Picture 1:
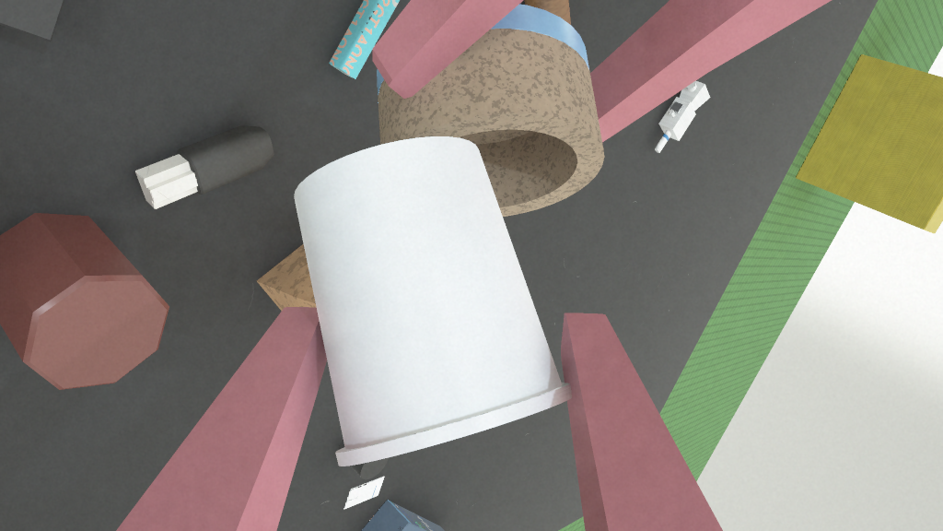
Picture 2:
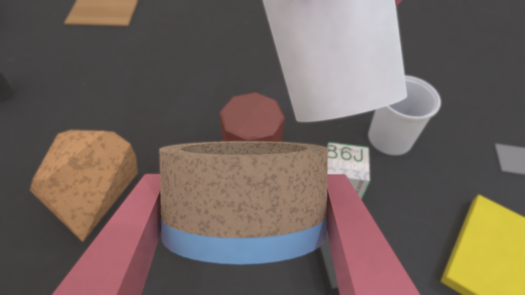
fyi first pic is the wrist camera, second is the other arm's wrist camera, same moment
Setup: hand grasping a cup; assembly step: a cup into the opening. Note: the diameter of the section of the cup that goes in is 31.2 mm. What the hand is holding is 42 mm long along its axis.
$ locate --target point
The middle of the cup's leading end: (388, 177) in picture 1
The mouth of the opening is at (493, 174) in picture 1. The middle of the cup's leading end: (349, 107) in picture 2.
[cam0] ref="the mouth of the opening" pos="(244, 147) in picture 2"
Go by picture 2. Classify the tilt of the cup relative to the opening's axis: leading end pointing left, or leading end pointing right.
Right
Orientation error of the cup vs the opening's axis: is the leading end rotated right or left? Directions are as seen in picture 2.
Right
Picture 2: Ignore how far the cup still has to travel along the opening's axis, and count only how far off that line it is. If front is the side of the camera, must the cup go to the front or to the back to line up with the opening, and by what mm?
To the front, 8.4 mm.
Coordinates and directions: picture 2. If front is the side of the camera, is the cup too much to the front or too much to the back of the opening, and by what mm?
Too much to the back, 8.4 mm.
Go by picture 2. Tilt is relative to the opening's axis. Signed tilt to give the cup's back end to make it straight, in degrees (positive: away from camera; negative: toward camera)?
+6°
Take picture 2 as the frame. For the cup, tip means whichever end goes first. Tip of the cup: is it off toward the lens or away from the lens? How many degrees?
Away from the lens, 6°
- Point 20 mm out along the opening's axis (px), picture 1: (503, 265)
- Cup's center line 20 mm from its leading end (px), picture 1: (420, 292)
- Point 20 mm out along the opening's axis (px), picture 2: (244, 73)
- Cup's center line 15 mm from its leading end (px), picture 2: (338, 55)
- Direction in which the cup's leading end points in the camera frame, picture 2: [0.24, 0.96, 0.17]
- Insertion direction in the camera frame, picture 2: [0.00, 1.00, 0.09]
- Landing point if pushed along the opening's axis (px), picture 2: (348, 145)
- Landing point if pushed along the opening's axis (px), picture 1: (385, 119)
